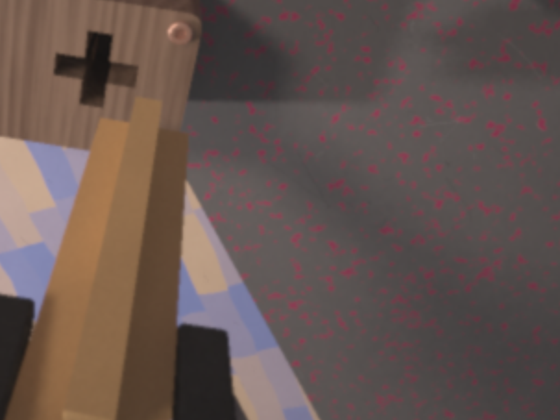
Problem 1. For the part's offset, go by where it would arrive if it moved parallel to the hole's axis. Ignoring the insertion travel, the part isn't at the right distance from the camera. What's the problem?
It's too far from the camera.
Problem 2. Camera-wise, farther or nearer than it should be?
Farther
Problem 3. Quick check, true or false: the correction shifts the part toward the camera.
True
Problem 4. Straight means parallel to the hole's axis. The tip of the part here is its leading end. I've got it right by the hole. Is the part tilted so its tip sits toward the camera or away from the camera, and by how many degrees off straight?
Tip toward the camera, 3°
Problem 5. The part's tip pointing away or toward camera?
toward
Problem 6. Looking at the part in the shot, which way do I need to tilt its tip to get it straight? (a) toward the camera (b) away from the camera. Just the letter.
b
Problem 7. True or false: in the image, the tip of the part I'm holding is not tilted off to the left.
True
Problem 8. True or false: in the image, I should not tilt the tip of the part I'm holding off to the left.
False
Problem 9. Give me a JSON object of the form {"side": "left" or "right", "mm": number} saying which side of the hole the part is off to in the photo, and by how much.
{"side": "right", "mm": 16.0}
